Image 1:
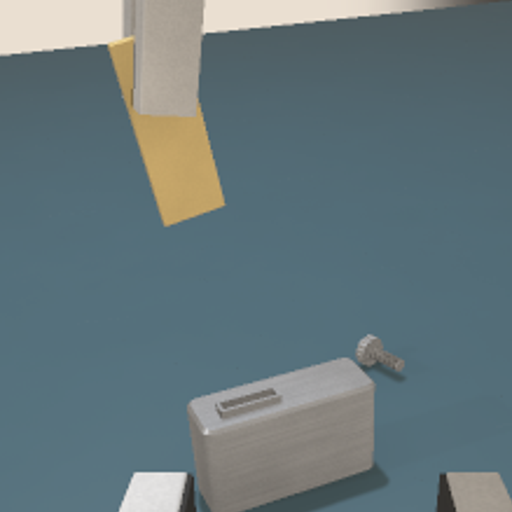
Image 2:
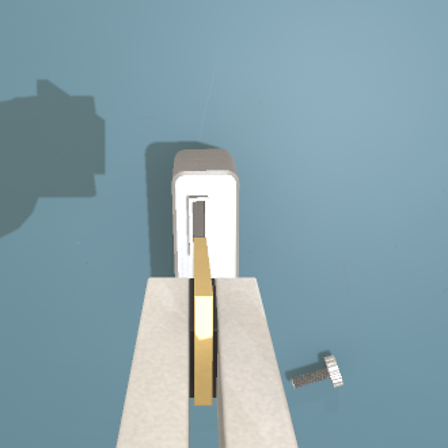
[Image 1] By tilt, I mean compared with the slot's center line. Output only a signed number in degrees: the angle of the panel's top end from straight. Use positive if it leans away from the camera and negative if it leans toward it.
-3
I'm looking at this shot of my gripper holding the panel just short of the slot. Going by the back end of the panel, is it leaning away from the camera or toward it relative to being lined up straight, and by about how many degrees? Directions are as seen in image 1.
Toward the camera, 3°
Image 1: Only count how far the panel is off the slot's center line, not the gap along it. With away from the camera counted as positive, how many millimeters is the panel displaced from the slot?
-4.1 mm
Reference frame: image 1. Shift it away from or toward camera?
Away
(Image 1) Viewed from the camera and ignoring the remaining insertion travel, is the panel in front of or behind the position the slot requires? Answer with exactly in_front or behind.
in_front
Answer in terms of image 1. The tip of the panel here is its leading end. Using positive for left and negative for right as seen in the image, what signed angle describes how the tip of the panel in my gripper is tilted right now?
-8°
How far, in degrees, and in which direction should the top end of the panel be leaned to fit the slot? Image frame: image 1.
8° to the right
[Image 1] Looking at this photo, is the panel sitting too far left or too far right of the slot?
It's sitting too far left.
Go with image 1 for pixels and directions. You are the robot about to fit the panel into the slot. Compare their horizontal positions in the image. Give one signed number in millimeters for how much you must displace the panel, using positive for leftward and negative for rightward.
-11.4 mm
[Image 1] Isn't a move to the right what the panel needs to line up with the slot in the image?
Yes
